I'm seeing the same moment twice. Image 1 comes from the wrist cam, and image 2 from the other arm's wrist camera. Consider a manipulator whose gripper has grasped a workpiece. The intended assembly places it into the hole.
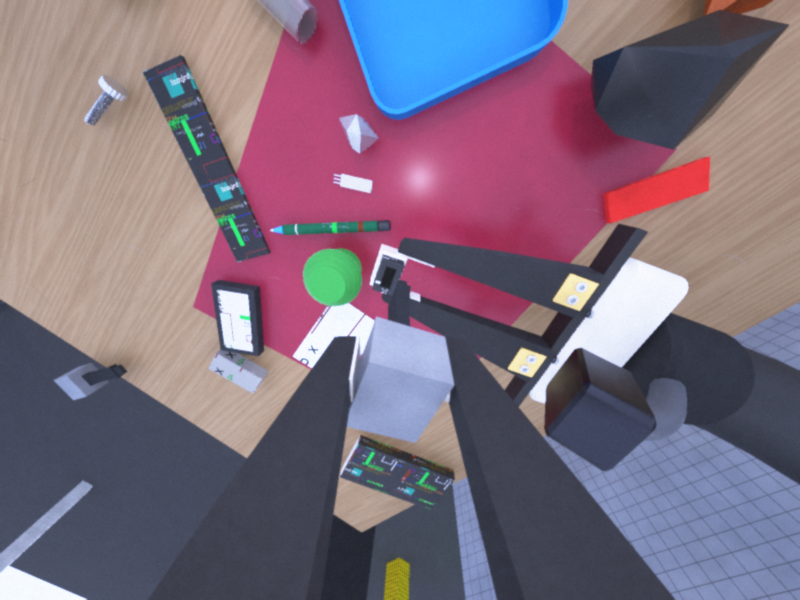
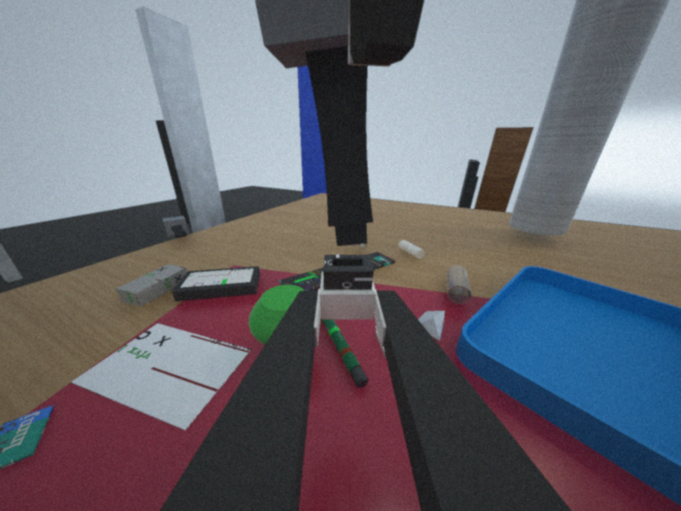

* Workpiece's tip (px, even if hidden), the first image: (399,288)
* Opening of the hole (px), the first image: (388,278)
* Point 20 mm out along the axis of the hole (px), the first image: (387,293)
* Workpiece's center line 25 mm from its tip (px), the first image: (398,317)
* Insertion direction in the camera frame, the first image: [-0.01, -0.45, 0.89]
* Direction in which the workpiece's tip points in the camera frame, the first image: [0.03, -0.53, 0.85]
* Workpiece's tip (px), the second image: (351,242)
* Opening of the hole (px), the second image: (347,261)
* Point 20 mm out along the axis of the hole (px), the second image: (349,212)
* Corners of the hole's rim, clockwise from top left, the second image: (332,258), (362,258), (363,265), (332,265)
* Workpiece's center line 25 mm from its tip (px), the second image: (345,164)
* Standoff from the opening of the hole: 11.4 mm
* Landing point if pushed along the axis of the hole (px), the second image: (350,270)
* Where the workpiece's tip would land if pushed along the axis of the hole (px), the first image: (398,280)
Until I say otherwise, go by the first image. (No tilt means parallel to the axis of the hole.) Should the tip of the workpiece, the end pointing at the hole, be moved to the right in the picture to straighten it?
No
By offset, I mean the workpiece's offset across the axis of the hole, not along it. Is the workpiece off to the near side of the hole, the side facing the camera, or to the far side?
far
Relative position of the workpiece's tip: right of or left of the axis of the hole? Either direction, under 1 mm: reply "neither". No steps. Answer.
Right
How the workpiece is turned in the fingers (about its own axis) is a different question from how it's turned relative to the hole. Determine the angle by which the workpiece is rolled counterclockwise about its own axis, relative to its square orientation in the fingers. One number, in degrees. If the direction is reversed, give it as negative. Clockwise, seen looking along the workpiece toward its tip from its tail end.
-17
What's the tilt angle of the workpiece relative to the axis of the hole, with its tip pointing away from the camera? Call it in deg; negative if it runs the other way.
-6
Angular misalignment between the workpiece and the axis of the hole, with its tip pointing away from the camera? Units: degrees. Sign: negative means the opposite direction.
-6
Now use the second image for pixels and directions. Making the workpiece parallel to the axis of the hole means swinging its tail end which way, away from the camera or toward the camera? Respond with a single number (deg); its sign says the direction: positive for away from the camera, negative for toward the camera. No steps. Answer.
0
